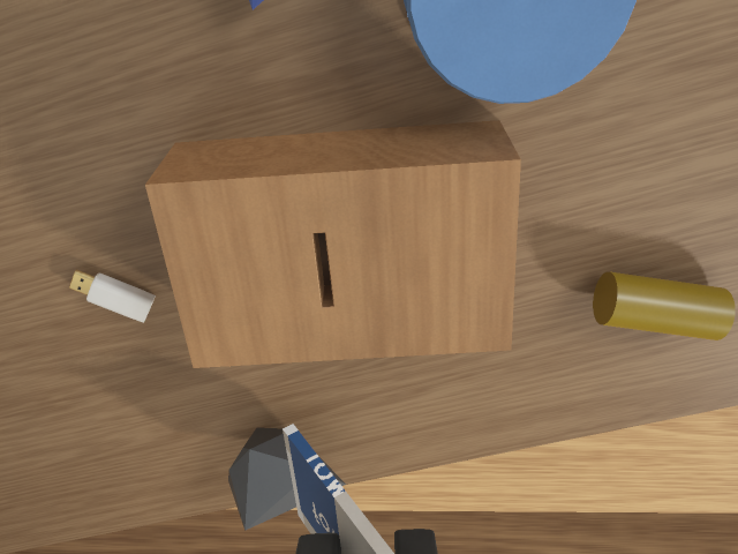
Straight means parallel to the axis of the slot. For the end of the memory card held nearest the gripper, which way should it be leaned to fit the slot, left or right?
left

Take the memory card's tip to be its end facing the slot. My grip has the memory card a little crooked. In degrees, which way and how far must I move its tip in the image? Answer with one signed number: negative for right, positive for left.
-33°

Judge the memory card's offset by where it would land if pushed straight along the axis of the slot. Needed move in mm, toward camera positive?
-5.6 mm

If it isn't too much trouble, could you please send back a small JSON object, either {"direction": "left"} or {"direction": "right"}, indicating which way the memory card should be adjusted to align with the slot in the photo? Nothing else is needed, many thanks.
{"direction": "right"}
